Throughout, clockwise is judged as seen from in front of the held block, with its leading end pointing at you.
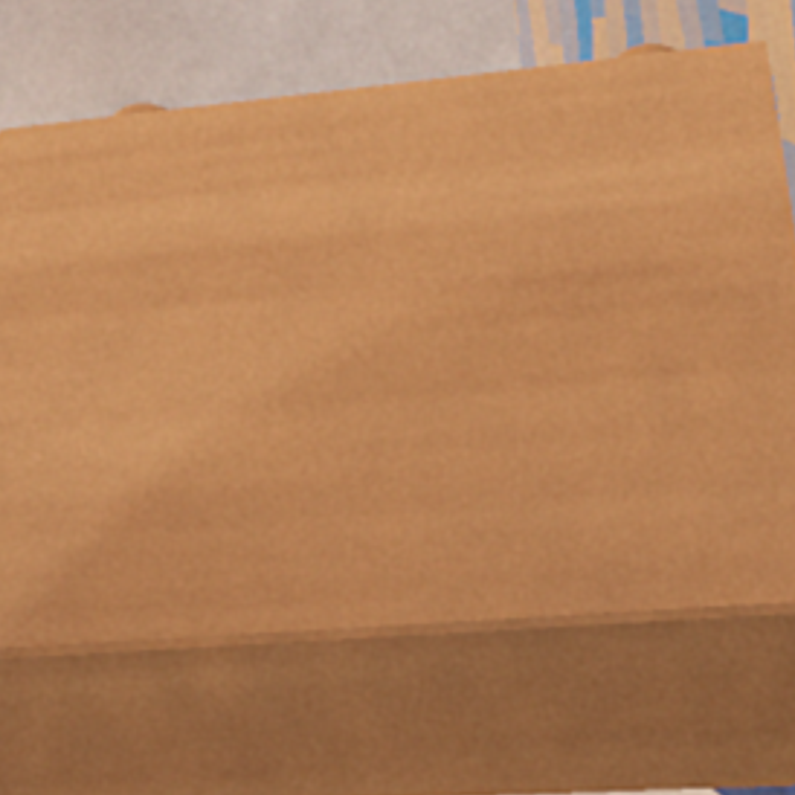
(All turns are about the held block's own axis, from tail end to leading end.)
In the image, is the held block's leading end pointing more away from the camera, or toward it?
Away
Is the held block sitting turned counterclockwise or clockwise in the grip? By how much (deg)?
11° clockwise
